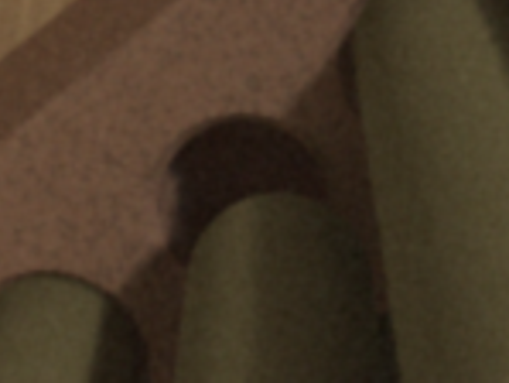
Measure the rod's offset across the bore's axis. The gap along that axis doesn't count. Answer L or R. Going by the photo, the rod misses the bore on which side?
R
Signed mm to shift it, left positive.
4.5 mm
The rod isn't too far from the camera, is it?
Yes, it is.
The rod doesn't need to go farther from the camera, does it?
No, it doesn't.
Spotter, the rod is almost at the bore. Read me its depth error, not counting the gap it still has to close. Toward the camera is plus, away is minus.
-1.5 mm
